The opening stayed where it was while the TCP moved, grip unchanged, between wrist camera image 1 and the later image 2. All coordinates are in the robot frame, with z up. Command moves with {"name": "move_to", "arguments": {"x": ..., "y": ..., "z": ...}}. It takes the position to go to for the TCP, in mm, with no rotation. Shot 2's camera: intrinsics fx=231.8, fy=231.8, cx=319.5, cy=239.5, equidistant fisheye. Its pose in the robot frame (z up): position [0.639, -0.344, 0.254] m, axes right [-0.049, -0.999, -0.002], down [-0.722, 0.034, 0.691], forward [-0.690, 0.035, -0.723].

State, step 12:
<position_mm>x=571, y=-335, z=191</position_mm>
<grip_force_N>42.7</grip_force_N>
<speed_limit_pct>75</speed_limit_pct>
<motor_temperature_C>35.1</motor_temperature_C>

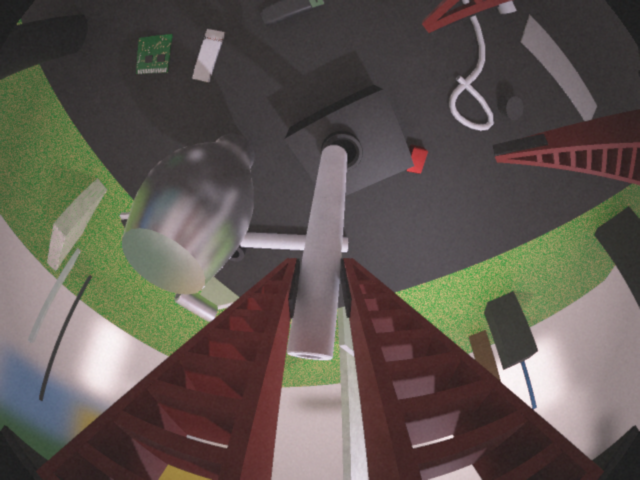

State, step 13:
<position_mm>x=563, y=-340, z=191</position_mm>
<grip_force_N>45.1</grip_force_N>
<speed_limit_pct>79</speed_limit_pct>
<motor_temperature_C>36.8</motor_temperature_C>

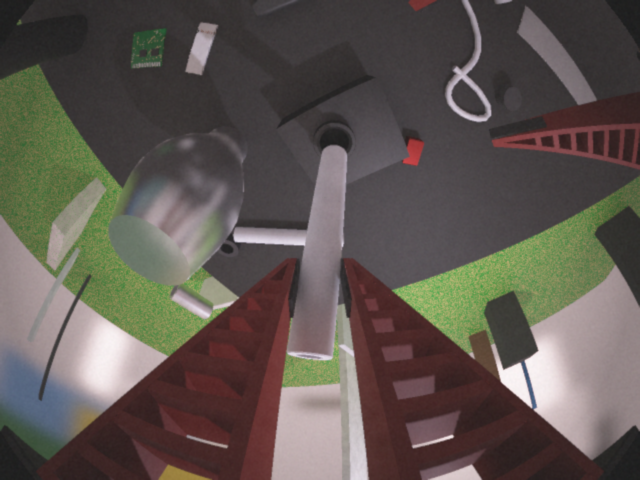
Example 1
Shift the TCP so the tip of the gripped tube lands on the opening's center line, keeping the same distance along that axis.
{"name": "move_to", "arguments": {"x": 568, "y": -341, "z": 191}}
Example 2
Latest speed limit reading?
79%
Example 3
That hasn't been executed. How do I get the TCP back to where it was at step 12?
{"name": "move_to", "arguments": {"x": 571, "y": -335, "z": 191}}
